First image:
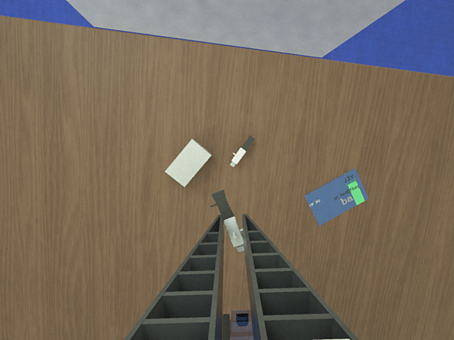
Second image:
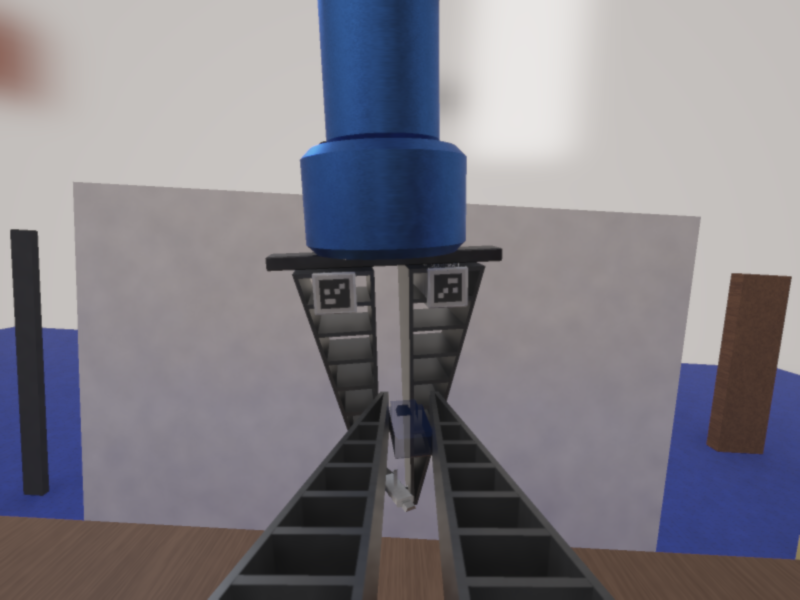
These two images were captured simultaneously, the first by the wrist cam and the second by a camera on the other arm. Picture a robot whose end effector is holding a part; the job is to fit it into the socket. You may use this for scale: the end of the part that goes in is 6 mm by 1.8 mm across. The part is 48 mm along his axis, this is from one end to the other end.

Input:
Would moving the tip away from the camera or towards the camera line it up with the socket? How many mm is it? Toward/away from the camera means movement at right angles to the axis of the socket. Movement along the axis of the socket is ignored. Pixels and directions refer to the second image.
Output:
towards, 53.0 mm

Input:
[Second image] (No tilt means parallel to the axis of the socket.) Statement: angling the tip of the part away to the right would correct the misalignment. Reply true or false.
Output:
false

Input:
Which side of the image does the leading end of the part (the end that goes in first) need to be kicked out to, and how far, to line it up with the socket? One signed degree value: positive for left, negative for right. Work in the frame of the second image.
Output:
19°

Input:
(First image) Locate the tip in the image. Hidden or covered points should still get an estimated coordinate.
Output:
[241, 250]

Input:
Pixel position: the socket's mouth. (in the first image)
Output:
[242, 315]

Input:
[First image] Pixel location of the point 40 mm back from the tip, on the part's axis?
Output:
[221, 202]

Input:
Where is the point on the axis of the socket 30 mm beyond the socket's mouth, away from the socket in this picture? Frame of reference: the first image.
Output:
[240, 264]

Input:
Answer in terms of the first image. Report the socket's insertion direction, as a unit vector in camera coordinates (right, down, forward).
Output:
[0.04, 0.97, 0.25]

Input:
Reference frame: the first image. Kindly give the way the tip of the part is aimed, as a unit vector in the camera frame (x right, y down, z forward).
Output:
[0.37, 0.91, 0.17]

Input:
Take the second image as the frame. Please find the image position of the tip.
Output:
[411, 508]

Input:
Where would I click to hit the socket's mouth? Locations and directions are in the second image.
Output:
[402, 406]

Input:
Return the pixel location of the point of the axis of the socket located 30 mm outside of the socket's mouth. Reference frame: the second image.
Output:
[394, 378]

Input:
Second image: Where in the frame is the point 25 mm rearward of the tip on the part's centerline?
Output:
[388, 480]

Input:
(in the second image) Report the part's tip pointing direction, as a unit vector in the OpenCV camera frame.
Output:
[0.45, 0.13, -0.88]

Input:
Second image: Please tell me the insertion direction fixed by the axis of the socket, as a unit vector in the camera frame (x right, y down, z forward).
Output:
[0.14, 0.22, -0.97]

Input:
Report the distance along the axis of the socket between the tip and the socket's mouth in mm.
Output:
1.4 mm

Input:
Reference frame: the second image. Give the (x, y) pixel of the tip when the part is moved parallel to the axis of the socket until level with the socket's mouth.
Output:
[411, 510]

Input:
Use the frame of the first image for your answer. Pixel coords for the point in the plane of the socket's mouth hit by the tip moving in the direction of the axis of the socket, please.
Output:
[242, 252]

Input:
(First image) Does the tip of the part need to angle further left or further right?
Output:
Further left
